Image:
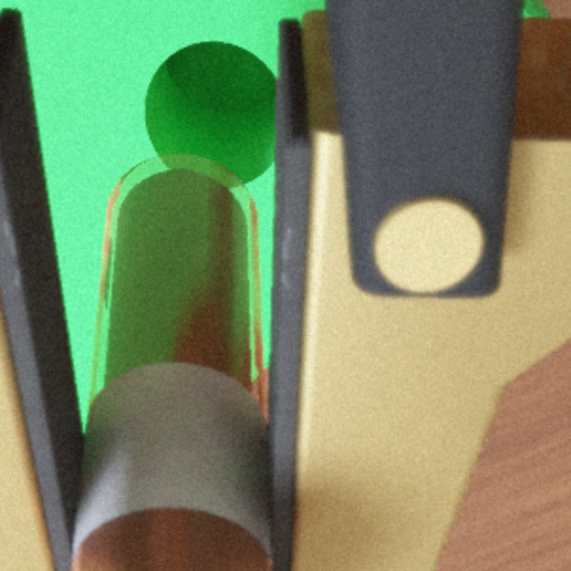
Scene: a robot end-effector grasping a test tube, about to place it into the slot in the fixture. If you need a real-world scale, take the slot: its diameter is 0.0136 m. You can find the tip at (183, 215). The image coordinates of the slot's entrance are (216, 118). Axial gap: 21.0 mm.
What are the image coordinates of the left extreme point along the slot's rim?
(144, 103)
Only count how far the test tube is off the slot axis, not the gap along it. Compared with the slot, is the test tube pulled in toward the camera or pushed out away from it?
Pushed out
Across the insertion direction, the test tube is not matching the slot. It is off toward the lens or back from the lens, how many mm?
Back from the lens, 1.1 mm.
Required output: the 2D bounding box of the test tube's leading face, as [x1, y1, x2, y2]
[114, 153, 250, 272]
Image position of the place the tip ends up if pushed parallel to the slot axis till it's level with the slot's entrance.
(196, 126)
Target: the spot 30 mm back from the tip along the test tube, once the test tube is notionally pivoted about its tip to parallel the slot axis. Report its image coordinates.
(153, 412)
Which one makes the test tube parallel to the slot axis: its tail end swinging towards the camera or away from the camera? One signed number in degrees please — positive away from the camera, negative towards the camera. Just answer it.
-11
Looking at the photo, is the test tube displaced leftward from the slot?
Yes
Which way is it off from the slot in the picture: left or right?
Left
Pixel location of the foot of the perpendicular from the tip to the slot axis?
(206, 206)
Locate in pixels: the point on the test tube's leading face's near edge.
(191, 154)
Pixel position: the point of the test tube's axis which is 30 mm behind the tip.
(175, 487)
